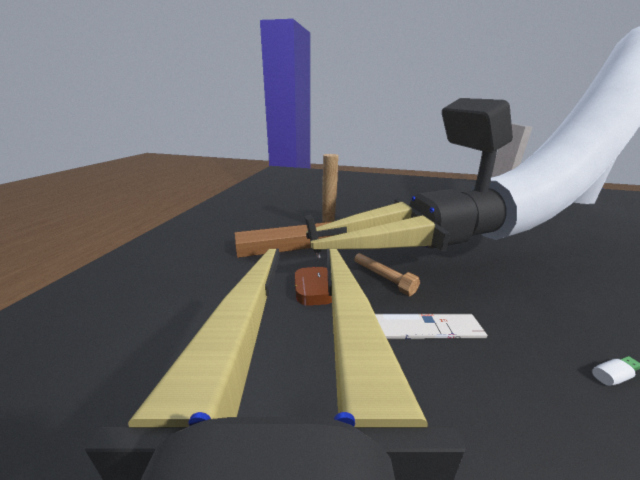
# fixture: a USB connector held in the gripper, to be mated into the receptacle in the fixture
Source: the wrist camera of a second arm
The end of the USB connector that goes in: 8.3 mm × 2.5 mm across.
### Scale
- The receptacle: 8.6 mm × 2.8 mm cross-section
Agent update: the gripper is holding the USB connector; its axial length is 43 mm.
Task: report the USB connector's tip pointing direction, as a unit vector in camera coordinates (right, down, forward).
[0.21, 0.90, 0.39]
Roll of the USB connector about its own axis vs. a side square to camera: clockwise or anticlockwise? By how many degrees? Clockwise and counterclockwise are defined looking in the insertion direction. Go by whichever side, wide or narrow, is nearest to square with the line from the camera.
Hard to tell from this view: somewhere between 24° clockwise and 30° anticlockwise. I'd look again from closer, or from another side.
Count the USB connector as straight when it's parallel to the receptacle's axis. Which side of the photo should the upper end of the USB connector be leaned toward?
The right.
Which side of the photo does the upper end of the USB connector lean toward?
The left.
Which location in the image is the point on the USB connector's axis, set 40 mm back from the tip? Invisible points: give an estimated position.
(309, 220)
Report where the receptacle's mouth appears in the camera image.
(318, 274)
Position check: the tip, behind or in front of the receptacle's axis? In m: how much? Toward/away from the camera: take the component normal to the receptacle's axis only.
in front, 0.0002 m
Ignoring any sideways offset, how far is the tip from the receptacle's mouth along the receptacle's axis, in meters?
0.0227 m
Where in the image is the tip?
(318, 256)
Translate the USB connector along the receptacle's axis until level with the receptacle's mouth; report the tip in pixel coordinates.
(318, 274)
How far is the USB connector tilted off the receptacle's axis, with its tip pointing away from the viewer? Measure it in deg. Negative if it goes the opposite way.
-3
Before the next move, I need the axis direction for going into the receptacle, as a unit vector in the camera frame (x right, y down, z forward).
[-0.02, 0.89, 0.45]
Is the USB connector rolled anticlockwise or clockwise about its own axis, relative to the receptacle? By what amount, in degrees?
Can't tell exactly from this view: somewhere between 7° clockwise and 47° anticlockwise. A closer look or another angle would help.
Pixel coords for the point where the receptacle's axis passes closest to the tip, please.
(319, 256)
